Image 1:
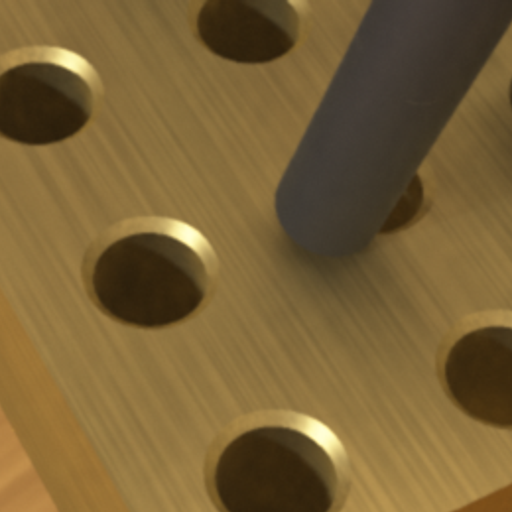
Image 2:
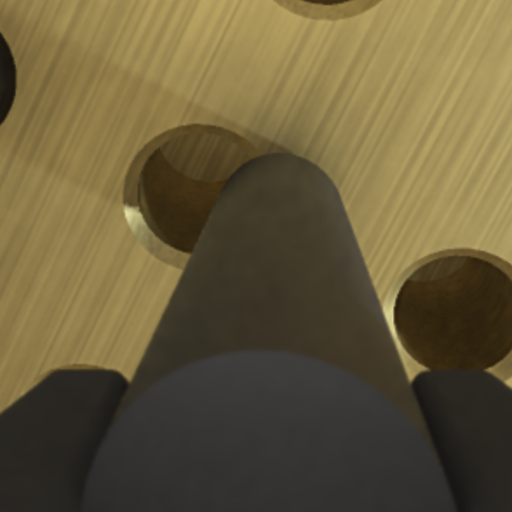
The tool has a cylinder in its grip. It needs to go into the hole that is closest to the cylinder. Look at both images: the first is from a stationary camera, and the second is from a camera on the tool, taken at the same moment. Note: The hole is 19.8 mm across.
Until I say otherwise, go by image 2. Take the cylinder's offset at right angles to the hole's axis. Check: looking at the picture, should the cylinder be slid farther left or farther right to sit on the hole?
Farther left

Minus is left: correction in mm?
-12 mm

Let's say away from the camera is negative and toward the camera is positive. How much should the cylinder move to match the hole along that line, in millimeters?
+1 mm

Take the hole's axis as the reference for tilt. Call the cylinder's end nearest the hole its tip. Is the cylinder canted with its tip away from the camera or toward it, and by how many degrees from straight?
Tip away from the camera, 12°

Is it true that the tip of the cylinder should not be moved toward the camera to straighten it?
No

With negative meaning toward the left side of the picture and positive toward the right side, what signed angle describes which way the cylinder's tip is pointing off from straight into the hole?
+2°

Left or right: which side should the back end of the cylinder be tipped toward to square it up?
Right

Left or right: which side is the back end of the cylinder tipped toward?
Left
